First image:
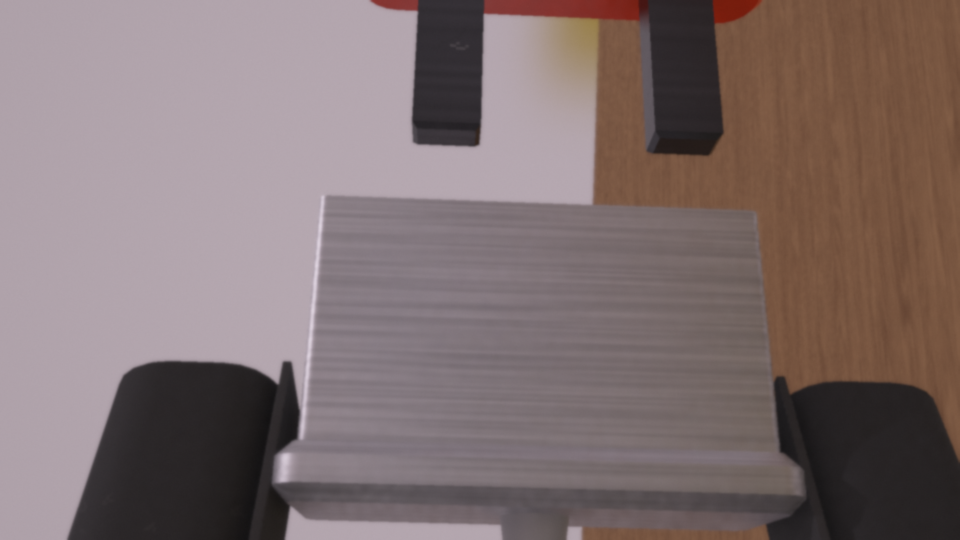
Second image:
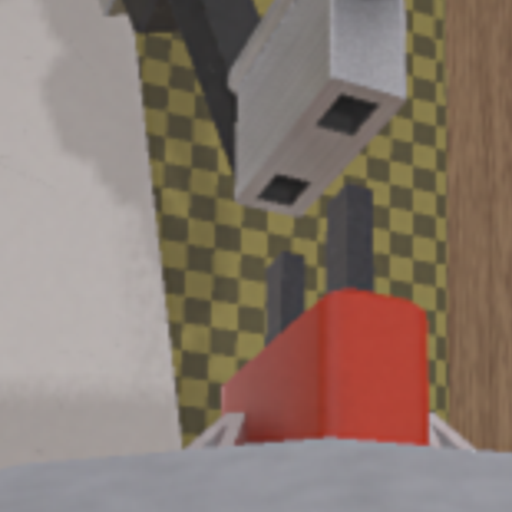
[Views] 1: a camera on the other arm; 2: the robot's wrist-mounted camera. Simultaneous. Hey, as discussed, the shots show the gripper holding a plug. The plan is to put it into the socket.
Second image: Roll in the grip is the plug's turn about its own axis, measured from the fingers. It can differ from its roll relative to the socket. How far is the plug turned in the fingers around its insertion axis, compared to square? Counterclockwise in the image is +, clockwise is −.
-25°

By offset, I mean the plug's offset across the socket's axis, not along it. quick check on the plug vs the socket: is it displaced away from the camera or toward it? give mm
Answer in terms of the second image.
away from the camera, 3.6 mm

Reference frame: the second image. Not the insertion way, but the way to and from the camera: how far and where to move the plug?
3.6 mm closer to the camera
